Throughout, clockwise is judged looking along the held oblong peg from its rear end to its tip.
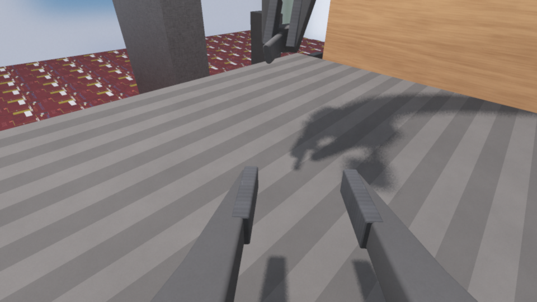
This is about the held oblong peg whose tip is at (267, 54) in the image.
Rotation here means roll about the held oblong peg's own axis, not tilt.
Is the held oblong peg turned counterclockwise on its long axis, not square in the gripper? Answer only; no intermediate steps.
No
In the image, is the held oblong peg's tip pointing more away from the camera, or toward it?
Toward
